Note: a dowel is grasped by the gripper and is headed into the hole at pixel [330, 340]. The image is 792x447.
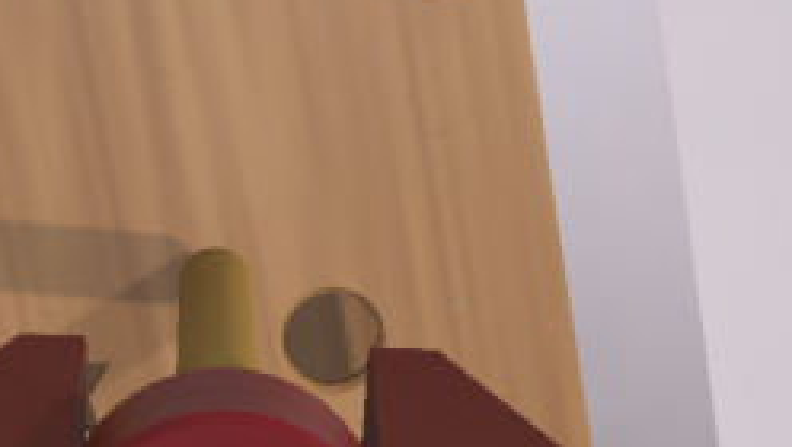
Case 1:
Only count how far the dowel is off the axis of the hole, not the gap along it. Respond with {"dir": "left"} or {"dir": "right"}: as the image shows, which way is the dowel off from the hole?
{"dir": "left"}
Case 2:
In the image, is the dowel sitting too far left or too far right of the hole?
Left
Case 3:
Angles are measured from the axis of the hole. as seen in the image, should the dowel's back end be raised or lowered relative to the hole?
it should be raised.
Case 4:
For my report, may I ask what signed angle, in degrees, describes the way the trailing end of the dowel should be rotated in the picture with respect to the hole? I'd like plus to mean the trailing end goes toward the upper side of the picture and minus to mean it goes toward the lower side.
+2°
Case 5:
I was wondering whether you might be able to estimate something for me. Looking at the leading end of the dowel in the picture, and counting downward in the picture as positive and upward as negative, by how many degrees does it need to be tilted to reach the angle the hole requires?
+2°
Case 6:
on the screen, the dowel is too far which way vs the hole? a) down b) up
b
